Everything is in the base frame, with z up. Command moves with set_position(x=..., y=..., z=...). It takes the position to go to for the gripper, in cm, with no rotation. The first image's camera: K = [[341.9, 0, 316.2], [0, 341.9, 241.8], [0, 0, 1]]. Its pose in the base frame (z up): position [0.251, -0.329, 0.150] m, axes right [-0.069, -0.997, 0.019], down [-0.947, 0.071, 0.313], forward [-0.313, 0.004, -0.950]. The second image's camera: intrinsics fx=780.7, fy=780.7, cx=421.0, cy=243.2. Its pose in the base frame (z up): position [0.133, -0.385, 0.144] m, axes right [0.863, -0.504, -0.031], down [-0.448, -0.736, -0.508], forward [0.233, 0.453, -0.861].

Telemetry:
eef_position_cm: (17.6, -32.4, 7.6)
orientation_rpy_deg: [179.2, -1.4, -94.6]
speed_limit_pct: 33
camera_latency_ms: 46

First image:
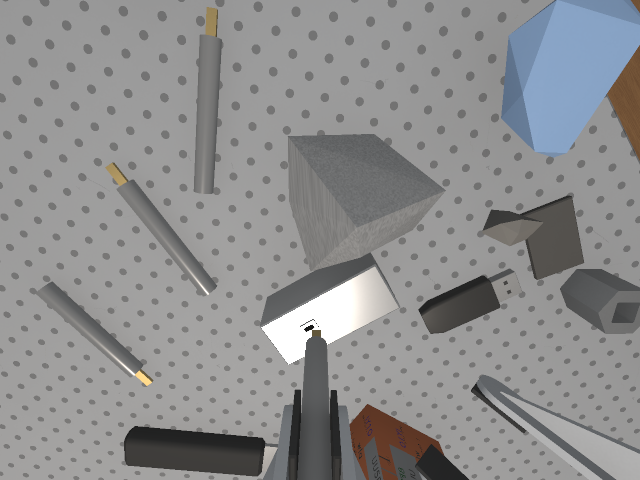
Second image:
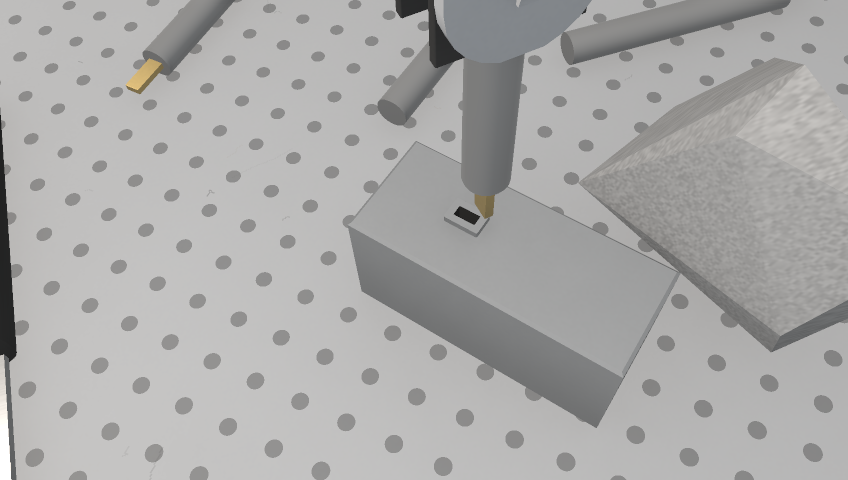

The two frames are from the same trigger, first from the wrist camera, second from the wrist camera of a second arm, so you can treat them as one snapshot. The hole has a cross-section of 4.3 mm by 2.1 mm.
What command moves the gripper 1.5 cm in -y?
set_position(x=17.6, y=-33.9, z=7.6)

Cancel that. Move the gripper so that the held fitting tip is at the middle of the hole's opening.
set_position(x=17.5, y=-32.1, z=7.1)

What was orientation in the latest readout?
[179.2, -1.4, -94.6]
